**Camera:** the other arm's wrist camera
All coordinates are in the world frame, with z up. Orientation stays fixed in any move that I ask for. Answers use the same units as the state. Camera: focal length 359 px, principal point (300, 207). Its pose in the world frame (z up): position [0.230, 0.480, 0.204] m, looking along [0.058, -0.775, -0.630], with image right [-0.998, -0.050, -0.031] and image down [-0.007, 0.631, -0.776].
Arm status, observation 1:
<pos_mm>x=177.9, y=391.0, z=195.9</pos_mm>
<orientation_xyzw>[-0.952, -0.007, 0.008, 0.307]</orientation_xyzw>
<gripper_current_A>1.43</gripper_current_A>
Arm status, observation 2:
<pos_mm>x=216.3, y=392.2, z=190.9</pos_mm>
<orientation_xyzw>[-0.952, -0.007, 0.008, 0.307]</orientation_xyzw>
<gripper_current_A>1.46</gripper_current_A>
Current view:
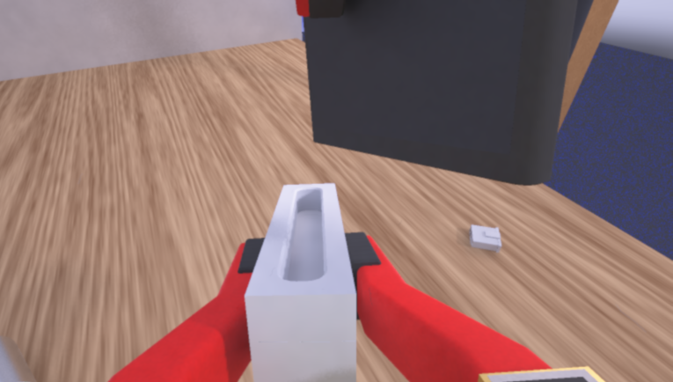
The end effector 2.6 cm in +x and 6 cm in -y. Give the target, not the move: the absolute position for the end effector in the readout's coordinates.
x=242.3, y=332.2, z=190.9
